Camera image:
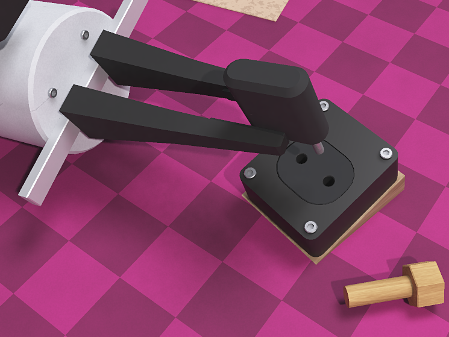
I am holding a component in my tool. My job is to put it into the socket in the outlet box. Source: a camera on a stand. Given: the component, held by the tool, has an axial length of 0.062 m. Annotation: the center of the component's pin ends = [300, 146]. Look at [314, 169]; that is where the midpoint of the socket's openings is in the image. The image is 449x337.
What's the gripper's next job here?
Tilt the component's back end 7 degrees right, pivoting on its tip. Roll it 25 degrees clockwise, as seen from its back end. Shift the component 4.1 mm right and 0.7 mm closer to the camera. Then push it straight in.
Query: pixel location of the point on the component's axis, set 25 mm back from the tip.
[287, 120]
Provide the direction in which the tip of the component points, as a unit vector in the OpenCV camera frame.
[0.28, 0.46, 0.84]
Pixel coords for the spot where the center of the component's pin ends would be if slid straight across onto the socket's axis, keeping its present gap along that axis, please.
[309, 146]
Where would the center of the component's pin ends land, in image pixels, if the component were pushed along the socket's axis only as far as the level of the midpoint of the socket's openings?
[306, 170]
